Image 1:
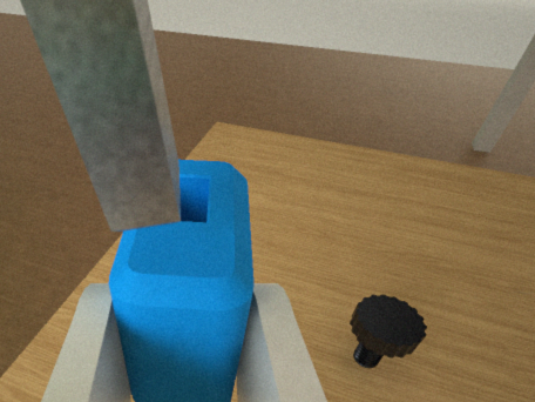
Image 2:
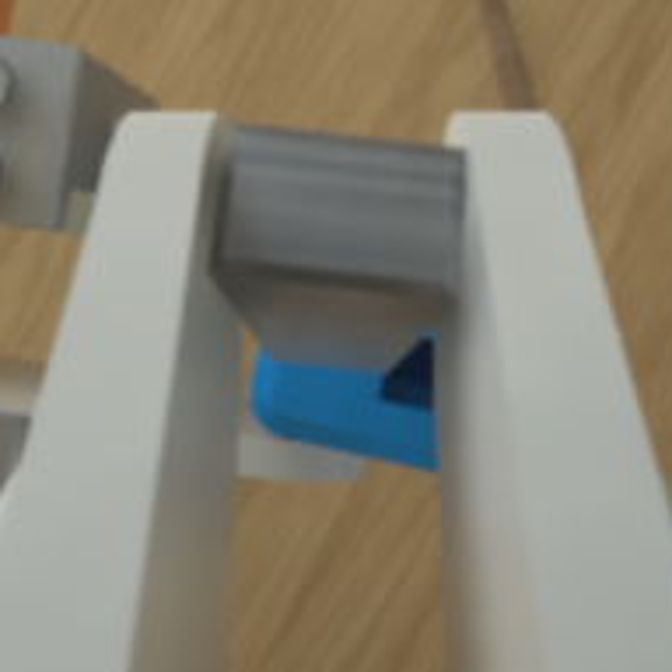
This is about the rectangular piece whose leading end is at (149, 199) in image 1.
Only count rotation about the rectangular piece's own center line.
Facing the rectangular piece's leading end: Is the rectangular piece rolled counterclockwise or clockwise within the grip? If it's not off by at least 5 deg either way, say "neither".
Counterclockwise
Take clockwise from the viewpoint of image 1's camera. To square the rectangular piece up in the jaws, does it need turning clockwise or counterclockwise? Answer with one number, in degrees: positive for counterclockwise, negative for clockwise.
6
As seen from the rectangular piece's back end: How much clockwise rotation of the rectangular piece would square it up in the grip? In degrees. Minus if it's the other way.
-6
